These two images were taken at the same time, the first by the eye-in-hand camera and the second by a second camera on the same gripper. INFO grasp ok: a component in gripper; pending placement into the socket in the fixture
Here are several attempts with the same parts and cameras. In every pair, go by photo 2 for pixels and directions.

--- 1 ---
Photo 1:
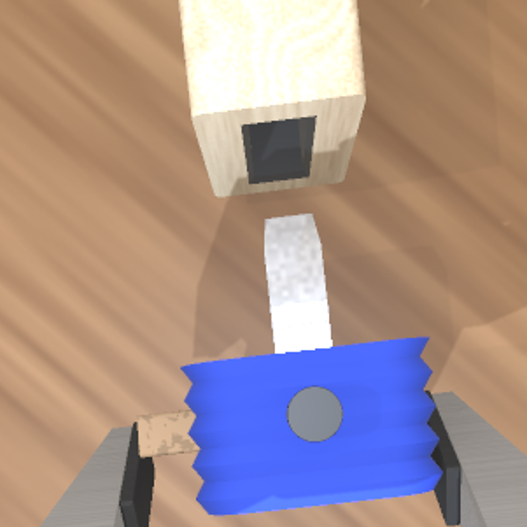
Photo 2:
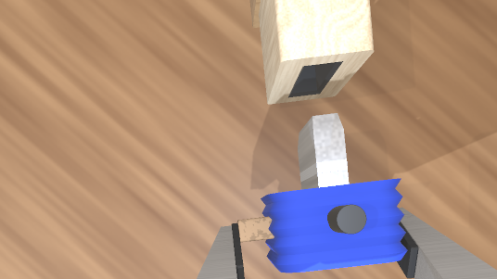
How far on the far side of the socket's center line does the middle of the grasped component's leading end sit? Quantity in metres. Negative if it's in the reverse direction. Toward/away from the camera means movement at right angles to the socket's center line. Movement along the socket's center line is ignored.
0.0002
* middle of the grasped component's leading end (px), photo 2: (316, 123)

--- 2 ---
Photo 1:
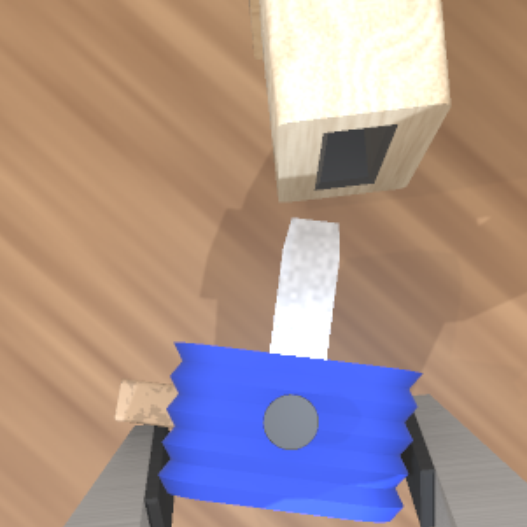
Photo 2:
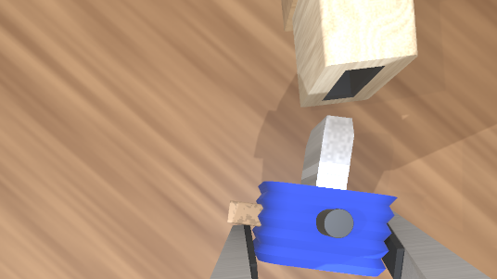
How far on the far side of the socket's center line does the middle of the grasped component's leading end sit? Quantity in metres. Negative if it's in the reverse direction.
-0.0038
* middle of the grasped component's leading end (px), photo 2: (329, 125)

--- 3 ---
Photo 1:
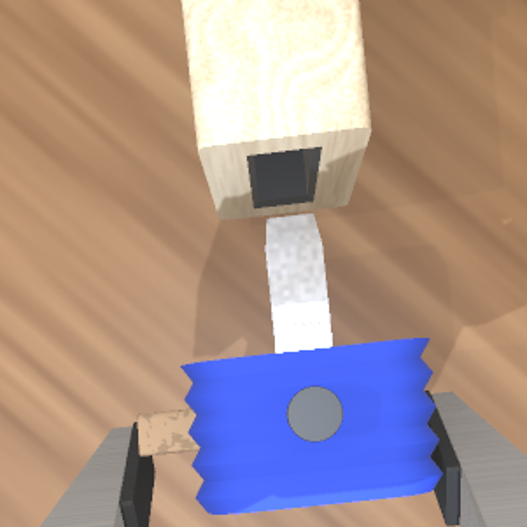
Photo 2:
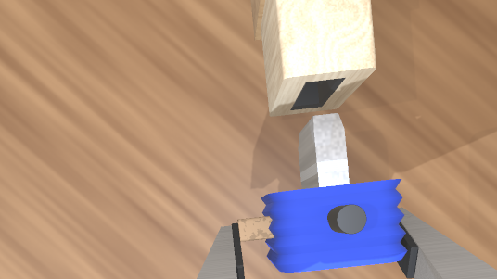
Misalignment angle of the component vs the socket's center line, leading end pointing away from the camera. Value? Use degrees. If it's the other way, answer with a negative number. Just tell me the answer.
0
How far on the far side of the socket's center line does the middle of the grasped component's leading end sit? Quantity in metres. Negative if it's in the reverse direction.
0.0000
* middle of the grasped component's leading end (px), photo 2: (317, 123)

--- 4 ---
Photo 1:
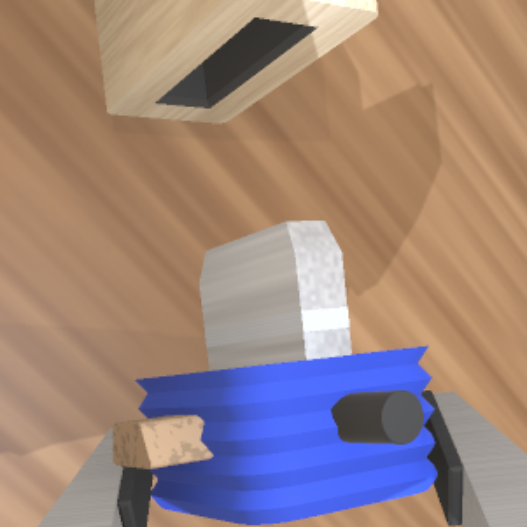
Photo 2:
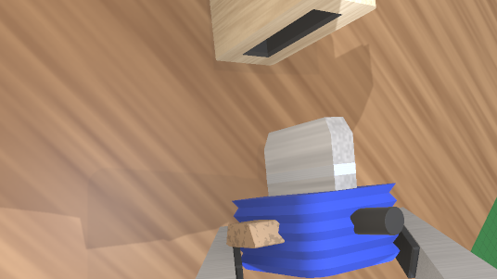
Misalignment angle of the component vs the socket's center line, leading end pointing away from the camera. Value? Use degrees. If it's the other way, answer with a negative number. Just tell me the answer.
-3
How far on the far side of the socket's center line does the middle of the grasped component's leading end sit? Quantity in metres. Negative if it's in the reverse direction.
0.0013
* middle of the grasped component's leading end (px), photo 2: (303, 125)

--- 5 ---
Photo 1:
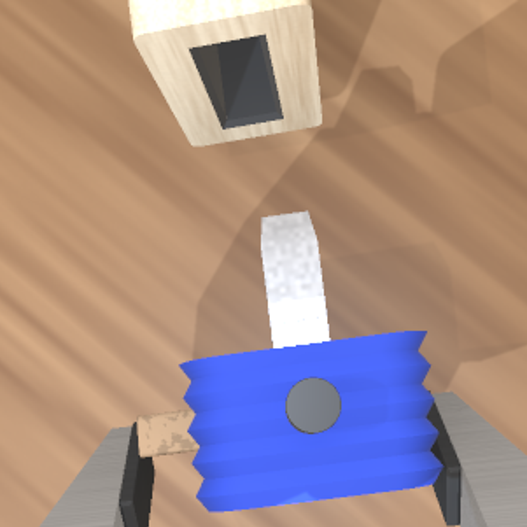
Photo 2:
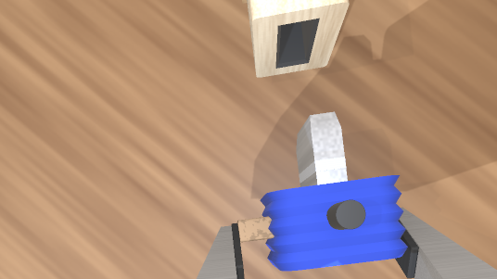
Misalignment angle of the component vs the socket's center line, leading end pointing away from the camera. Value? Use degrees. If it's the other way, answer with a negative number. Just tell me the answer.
0
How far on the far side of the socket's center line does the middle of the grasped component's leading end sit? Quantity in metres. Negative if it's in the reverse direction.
0.0062
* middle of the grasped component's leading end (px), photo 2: (314, 124)

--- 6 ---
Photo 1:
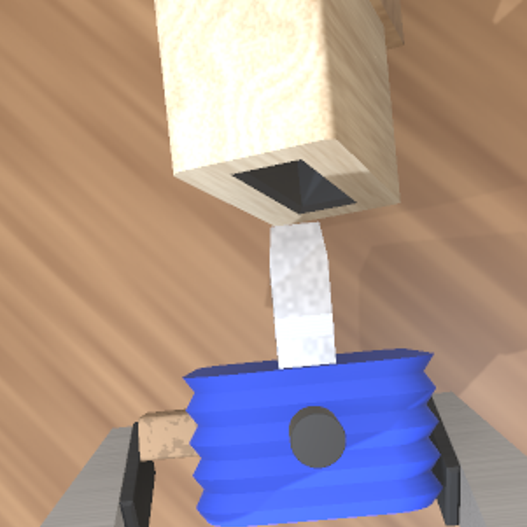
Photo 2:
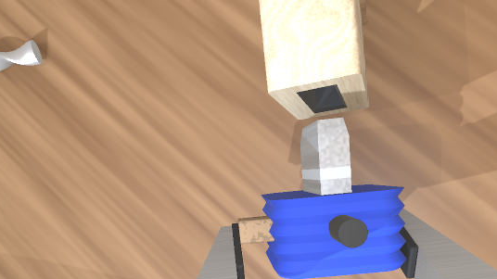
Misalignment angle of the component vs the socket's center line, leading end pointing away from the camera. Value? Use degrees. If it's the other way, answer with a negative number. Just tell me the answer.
-5
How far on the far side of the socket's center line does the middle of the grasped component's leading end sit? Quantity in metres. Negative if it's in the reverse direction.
-0.0017
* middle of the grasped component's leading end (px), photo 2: (320, 123)
